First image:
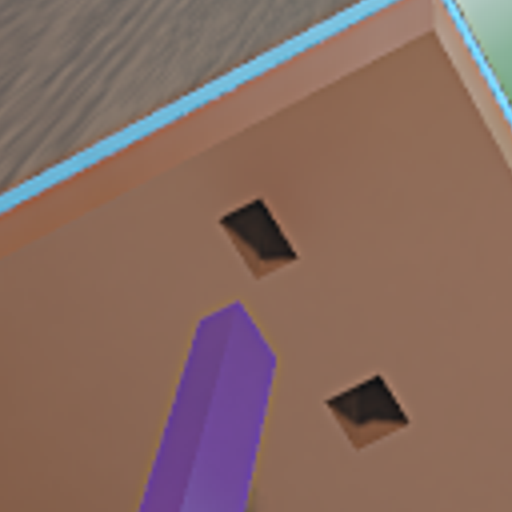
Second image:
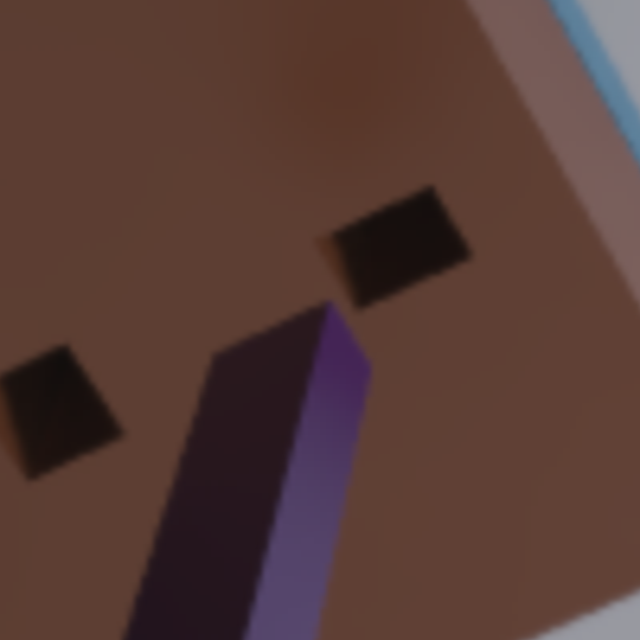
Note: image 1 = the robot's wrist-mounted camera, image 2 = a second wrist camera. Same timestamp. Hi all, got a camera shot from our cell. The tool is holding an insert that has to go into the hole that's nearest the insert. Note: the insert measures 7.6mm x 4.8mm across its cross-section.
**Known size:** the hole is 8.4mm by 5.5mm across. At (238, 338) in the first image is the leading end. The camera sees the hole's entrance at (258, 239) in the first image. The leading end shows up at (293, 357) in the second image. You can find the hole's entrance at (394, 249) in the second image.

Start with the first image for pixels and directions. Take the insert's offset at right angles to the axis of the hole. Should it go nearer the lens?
Yes
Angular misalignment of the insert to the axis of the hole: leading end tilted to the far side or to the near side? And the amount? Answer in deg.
near side, 1°
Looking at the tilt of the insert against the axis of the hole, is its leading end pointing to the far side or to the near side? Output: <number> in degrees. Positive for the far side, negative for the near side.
-1
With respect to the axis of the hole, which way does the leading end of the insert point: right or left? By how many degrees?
right, 1°
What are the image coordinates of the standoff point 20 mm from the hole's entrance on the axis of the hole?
(242, 308)
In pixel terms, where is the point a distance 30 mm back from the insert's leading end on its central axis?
(201, 480)
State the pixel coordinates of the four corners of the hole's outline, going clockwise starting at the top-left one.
(218, 219), (260, 197), (298, 258), (256, 280)
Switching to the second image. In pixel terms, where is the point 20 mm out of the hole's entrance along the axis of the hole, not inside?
(371, 395)
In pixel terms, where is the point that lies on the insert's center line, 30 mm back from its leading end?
(224, 619)
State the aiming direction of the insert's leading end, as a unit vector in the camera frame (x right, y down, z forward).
[-0.03, -0.43, 0.90]
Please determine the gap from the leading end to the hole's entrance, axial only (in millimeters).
17.1 mm
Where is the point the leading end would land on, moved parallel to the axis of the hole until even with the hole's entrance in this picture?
(318, 235)
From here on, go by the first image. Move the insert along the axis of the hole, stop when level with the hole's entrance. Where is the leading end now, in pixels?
(252, 277)
